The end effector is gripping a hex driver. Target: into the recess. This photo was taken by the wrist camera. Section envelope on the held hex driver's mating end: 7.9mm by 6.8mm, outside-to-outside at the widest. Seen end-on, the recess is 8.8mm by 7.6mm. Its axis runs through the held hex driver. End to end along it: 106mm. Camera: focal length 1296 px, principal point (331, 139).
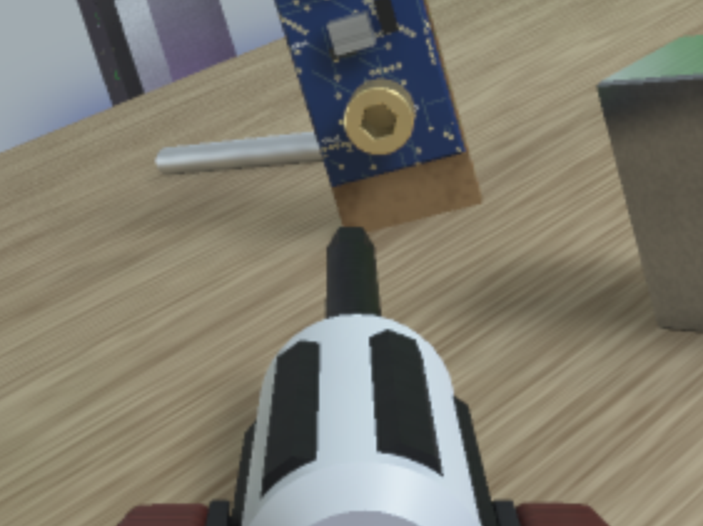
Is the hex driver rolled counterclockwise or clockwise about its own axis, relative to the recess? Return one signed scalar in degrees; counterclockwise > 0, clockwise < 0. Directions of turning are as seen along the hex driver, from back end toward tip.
-16
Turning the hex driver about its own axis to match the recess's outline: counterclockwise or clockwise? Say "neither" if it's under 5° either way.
Counterclockwise
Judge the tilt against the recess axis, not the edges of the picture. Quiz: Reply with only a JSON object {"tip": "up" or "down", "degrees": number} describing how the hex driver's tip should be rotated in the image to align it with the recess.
{"tip": "up", "degrees": 2}
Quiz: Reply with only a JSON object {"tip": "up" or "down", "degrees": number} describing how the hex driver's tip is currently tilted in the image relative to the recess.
{"tip": "down", "degrees": 2}
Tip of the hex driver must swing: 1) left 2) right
2
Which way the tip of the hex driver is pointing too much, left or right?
It points too much to the left.
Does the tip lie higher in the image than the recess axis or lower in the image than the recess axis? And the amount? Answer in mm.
Lower, 1.4 mm
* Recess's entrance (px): (378, 121)
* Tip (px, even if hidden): (350, 245)
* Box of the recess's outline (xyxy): [360, 104, 396, 139]
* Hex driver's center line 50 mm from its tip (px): (355, 358)
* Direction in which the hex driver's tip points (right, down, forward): [0.00, -0.21, 0.98]
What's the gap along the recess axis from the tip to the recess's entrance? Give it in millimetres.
Hard to tell from nearly end-on: roughly 74 to 105 mm. A look from the side would settle it.
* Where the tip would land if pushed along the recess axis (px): (380, 127)
